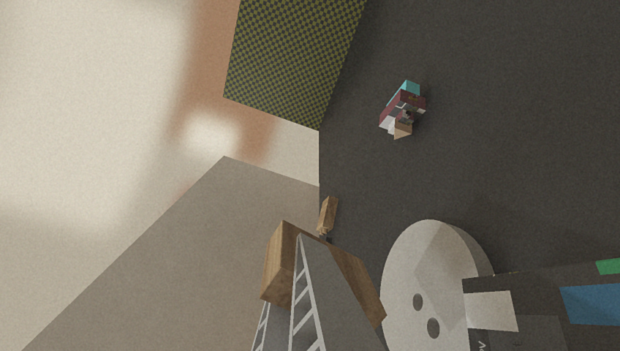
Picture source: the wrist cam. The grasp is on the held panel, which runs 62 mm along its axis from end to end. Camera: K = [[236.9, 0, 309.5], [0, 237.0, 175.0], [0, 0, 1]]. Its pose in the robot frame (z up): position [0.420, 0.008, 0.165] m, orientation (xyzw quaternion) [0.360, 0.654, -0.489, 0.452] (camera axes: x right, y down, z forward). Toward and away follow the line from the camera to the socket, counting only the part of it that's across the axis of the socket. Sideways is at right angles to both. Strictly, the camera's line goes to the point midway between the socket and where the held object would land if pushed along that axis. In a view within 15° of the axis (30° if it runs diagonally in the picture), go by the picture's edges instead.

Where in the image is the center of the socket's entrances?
(424, 314)

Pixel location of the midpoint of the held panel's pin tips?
(373, 300)

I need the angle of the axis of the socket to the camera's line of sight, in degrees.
53

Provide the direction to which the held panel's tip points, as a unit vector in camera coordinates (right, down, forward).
[0.84, 0.49, 0.23]

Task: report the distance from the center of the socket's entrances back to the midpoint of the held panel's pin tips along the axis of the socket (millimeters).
28

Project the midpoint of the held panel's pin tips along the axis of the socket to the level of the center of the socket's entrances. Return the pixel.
(420, 313)

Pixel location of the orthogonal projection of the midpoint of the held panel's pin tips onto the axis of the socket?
(377, 300)

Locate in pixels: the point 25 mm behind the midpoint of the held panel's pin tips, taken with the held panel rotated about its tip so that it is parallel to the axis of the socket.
(330, 288)

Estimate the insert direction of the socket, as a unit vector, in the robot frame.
[0.00, 0.00, -1.00]

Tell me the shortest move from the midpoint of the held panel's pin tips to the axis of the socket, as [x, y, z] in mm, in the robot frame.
[-2.6, 3.0, 0.0]

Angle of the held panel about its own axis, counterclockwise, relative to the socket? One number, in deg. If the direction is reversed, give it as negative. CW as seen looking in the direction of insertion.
-1

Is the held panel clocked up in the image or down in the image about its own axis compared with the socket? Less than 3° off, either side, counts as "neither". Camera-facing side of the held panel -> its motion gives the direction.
neither

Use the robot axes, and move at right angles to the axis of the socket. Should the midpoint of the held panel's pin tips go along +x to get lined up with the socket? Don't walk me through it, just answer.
No

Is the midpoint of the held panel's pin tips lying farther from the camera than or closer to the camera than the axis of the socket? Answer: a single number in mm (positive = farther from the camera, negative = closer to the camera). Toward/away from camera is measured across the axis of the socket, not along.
4

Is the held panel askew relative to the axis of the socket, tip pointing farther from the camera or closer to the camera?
Farther

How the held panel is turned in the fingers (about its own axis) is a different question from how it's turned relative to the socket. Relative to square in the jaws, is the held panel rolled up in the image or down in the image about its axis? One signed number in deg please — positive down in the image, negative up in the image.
-4
